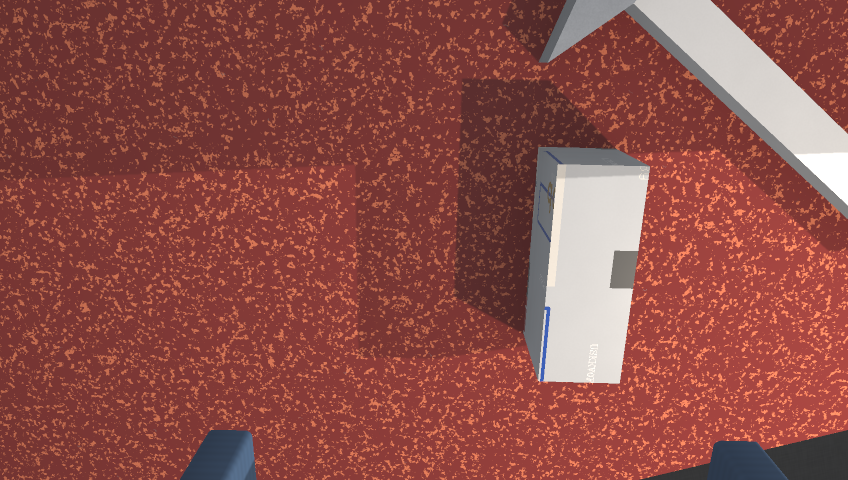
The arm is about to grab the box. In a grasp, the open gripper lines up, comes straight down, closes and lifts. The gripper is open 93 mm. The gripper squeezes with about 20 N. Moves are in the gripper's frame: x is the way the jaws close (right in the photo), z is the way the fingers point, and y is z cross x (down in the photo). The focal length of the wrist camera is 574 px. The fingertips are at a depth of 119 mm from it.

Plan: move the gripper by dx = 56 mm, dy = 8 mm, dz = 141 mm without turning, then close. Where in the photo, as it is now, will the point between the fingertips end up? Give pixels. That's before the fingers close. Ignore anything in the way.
[582, 270]

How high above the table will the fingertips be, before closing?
44 mm

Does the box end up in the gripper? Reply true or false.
true
